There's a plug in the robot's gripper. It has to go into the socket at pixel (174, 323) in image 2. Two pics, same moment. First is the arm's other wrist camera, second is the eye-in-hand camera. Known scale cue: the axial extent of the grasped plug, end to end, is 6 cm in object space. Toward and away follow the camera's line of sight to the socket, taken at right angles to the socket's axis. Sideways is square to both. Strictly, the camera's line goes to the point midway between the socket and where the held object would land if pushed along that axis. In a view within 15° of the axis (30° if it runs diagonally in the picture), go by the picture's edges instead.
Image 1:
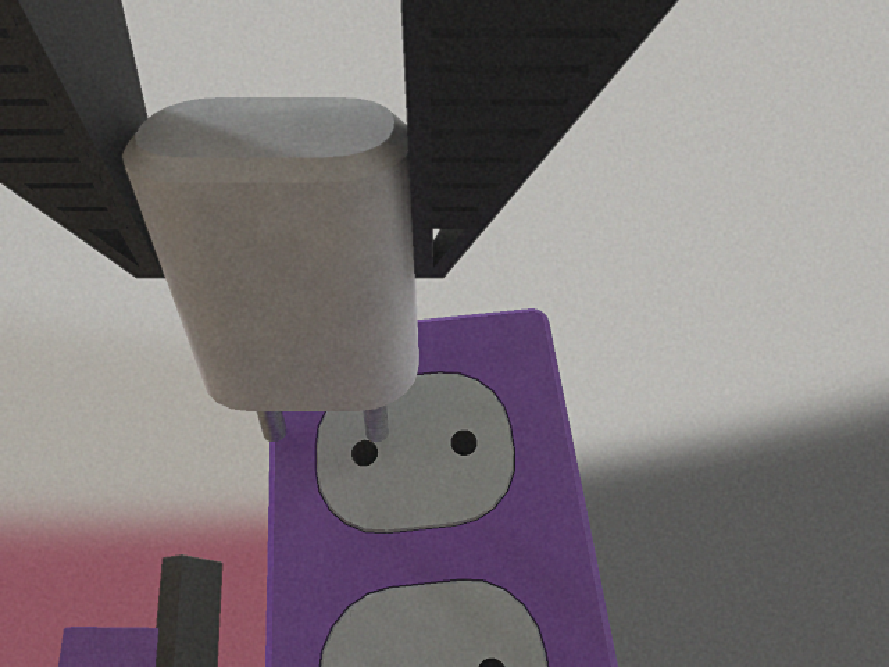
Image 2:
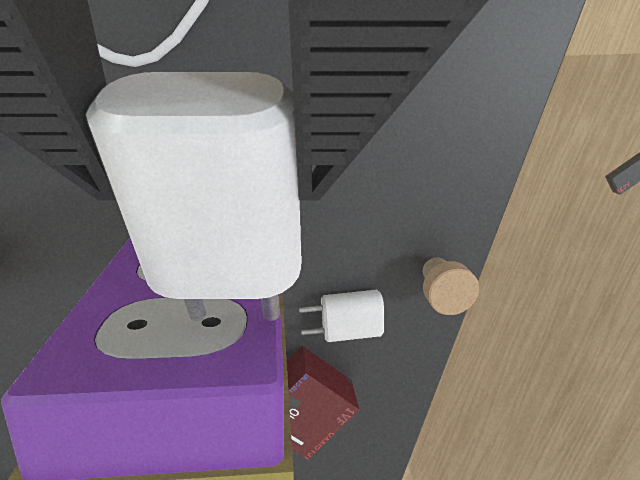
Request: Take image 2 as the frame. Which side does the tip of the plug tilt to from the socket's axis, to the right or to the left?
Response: right

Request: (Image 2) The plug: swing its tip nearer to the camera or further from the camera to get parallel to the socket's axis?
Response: nearer

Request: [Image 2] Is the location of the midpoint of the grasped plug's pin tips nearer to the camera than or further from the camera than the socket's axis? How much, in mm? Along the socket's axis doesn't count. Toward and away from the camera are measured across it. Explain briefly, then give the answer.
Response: Image 2: tip at (234, 315), socket at (174, 323)
Image 1: tip at (326, 434), socket at (414, 447)
Let g be the gap along the axis, d the offset away from image 2's camera, and s the offset to the right in image 2
s ≈ 15.3 mm
In image 2 it looks -0.2 mm out along the axis: 0.87 g + 0.5 d - 0.03 s = -0.2
In image 1 it looks 5.9 mm out along the axis: 0.29 g - 0.96 d - 0.04 s = 5.9
Solving: g = 3.6 mm, d = -5.7 mm
Answer: 5.7 mm nearer

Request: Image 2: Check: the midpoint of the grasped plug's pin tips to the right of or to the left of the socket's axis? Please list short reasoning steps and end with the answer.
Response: Tip at (234, 315), socket at (174, 323)
Gap along the axis ≈ 3.7 mm
Pushed straight in, it lands at (235, 327)
Its miss has a component of 60.2 px to the right
Scale that way ≈ 3.94 px/mm
Offset = 60.2 / 3.94 = 15.3 mm
Answer: right

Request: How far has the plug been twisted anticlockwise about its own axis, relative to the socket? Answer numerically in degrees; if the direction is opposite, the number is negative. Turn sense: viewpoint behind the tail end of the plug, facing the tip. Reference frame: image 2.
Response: -6

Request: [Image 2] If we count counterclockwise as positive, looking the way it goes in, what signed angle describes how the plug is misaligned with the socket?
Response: -6°
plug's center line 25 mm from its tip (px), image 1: (307, 335)
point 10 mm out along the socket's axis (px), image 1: (411, 431)
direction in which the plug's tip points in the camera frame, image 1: [0.00, 0.74, 0.67]
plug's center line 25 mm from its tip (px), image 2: (221, 244)
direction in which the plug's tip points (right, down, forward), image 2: [0.00, 0.74, 0.67]
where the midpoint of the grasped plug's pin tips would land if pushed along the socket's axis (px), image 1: (330, 440)

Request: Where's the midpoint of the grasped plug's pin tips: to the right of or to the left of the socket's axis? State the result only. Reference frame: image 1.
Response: left
